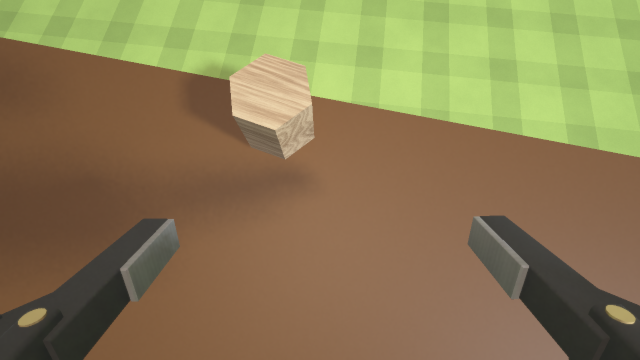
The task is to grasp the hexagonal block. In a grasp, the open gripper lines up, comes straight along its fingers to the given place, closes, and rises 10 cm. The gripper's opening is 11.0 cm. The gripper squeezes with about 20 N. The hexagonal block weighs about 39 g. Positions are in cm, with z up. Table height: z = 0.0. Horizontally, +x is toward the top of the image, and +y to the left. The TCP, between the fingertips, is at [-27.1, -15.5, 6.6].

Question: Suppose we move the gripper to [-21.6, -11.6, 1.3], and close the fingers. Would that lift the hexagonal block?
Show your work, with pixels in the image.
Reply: Open fingertips: [168, 153] and [348, 151]
Their height above the table: 1.3 cm
Way in: clear.
The fingers overlap it by 0.6 cm from their tips.
They only catch its edge, so the first finger pushes it aside.
Answer: No.
